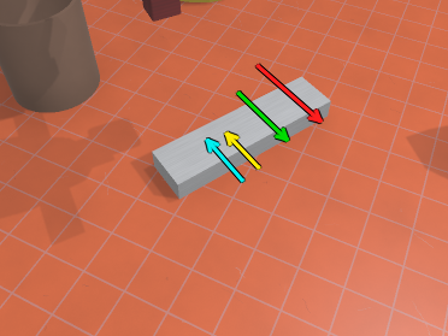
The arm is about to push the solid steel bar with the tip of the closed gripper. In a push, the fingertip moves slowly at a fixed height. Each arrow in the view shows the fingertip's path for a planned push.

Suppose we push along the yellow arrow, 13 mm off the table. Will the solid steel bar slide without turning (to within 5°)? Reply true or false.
false
